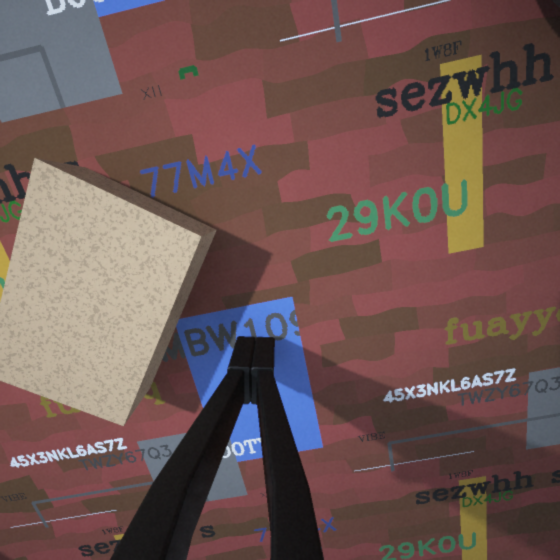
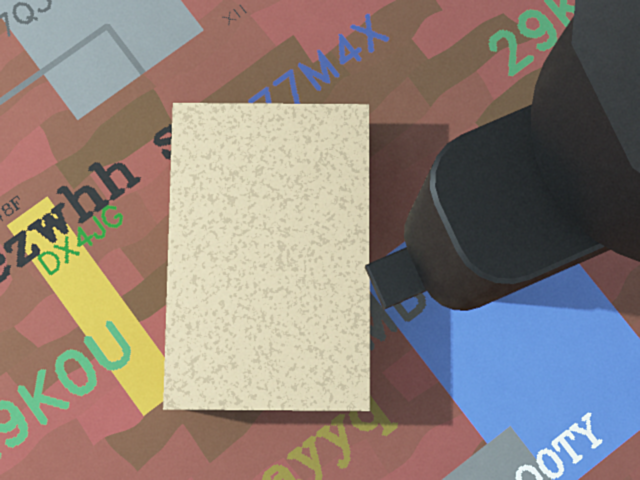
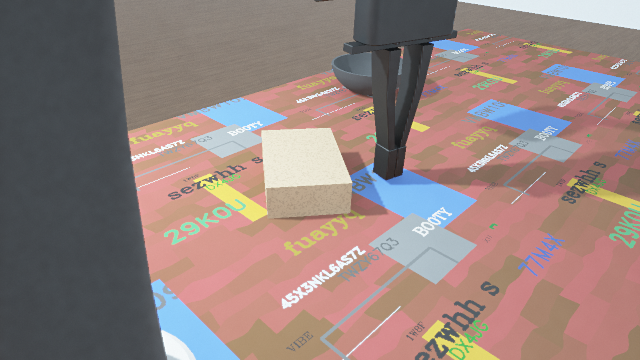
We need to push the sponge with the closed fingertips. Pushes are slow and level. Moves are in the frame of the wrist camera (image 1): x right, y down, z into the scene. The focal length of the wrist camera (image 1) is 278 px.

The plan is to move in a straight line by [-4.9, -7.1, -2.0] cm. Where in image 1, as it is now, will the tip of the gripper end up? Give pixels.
[151, 216]

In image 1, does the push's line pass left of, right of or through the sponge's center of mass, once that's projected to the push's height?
Right of it

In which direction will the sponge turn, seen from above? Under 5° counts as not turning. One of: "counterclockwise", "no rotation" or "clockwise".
counterclockwise
